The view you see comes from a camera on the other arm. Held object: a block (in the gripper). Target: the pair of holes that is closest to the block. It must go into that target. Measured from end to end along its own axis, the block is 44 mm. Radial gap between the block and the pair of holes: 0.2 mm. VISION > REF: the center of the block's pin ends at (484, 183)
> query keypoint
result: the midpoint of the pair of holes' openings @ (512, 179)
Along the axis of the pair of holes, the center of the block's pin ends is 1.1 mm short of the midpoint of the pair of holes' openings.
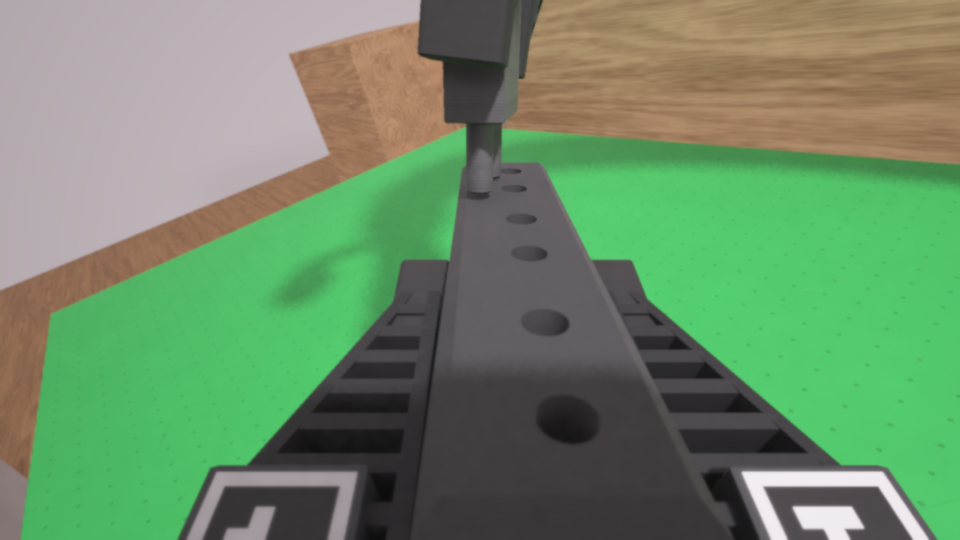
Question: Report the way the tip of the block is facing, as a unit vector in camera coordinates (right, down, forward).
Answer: [-0.01, 0.91, 0.41]
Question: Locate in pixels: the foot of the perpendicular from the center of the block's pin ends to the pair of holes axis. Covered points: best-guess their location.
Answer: (512, 175)
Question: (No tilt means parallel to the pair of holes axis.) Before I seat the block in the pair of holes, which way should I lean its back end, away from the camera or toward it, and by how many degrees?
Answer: Toward the camera, by 4 degrees.
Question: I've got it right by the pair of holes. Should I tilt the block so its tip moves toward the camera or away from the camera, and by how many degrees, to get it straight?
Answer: Tip away from the camera, 4°
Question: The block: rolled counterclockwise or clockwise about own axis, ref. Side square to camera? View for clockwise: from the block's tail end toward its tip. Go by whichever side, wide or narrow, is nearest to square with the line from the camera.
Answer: Clockwise
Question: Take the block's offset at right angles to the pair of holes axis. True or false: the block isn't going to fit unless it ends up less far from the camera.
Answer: False
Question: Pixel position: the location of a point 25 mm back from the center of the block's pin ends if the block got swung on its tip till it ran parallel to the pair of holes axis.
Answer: (485, 76)
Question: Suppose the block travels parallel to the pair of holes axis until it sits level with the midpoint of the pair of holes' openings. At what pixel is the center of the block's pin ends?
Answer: (484, 187)
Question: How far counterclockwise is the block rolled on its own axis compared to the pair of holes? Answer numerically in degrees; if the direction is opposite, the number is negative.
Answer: -9
